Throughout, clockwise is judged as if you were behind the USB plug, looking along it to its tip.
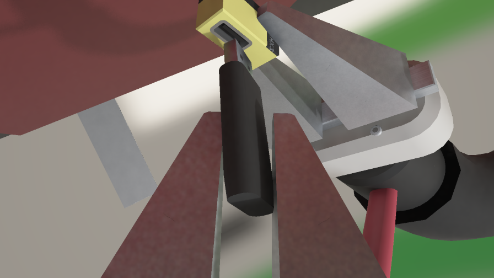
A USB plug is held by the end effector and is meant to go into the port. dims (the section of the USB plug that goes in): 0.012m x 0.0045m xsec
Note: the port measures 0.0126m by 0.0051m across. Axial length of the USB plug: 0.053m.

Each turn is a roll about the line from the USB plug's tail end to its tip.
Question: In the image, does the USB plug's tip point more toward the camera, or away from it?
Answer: away
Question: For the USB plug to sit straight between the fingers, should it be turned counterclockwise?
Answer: no
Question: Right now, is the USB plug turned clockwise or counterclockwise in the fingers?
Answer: counterclockwise
